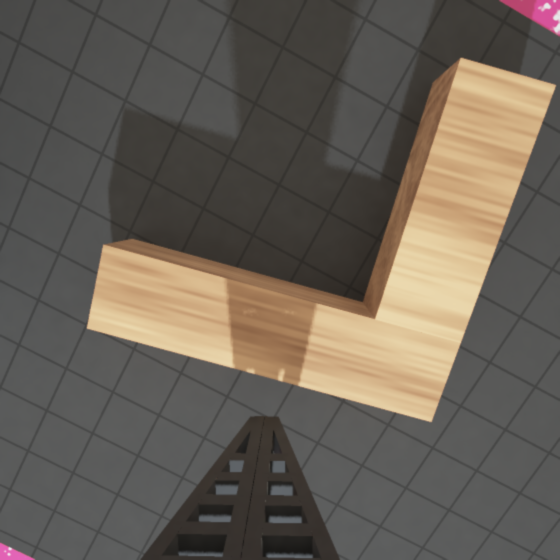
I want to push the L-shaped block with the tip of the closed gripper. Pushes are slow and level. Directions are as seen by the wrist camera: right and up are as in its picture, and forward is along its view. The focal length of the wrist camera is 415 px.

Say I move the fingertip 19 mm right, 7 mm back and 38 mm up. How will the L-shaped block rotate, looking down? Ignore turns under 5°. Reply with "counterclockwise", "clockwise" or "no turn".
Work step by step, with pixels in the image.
The push goes from (264, 424) to (322, 315).
In the image, it goes mostly up.
The center of mass is at (340, 279).
The push's line passes through the center of mass.
Pushing up, through the center of mass, slides it with almost no turn.
Answer: no turn

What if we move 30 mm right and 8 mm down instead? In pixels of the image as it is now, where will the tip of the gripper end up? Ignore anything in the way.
(351, 447)

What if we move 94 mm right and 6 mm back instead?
(547, 430)
